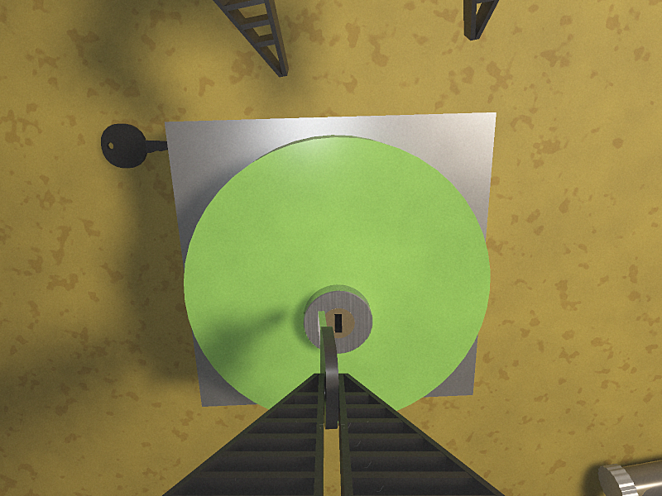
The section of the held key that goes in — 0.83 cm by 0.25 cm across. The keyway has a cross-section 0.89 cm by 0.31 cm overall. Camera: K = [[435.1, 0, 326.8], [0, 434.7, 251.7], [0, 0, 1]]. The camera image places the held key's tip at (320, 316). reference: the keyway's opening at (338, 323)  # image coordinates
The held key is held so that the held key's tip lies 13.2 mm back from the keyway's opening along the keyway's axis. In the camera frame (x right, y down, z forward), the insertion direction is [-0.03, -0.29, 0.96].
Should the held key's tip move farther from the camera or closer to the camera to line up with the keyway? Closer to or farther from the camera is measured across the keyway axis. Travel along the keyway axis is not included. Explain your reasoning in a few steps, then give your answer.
Tip at (320, 316), keyway at (338, 323)
Gap along the axis ≈ 13.2 mm
Pushed straight in, it lands at (320, 303)
Its miss has a component of 21.5 px closer to the camera
Scale that way ≈ 2.14 px/mm
Offset = 21.5 / 2.14 = 10.0 mm
Final answer: Farther
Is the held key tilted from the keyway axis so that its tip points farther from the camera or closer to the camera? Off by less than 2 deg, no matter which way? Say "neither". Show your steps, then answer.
If it were straight, the held key would be seen about 25° from end-on
It's seen about 29° from end-on
Its back end leans 29 - 25 = 4° farther from the camera, so its tip points closer to the camera
Final answer: Closer
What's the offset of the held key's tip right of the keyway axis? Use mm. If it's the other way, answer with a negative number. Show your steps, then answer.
Tip at (320, 316), keyway at (338, 323)
Gap along the axis ≈ 13.2 mm
Pushed straight in, it lands at (320, 303)
Its miss has a component of 16.4 px left
Scale that way ≈ 2.34 px/mm
Offset = 16.4 / 2.34 = 7.0 mm
Final answer: -7.0
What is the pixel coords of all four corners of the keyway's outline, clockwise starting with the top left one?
(334, 314), (341, 313), (342, 332), (334, 332)
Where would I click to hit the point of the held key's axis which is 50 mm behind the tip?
(331, 400)
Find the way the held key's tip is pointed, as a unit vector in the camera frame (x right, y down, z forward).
[-0.08, -0.34, 0.94]
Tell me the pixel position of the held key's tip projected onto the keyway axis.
(340, 338)
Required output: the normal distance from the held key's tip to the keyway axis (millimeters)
12.2 mm
